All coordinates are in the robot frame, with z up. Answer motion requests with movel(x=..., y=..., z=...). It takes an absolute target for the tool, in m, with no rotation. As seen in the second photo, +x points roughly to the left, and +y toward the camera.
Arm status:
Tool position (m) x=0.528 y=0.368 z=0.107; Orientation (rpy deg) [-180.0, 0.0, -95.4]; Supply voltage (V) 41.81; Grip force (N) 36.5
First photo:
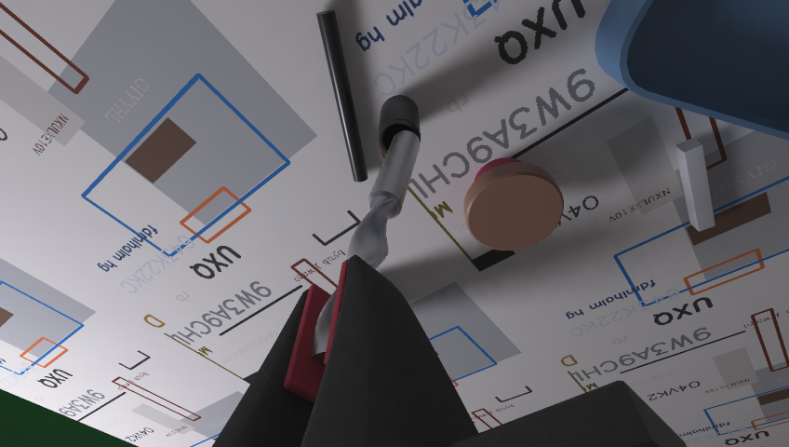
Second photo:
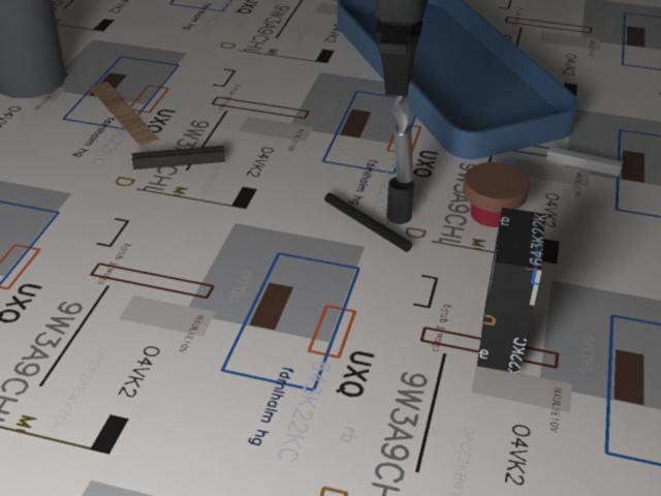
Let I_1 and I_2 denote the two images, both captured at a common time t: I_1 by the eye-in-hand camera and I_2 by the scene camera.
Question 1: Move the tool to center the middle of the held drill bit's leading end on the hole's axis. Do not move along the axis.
movel(x=0.530, y=0.370, z=0.107)
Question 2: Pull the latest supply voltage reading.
41.81 V
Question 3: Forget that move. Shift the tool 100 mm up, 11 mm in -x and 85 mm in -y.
movel(x=0.517, y=0.283, z=0.207)
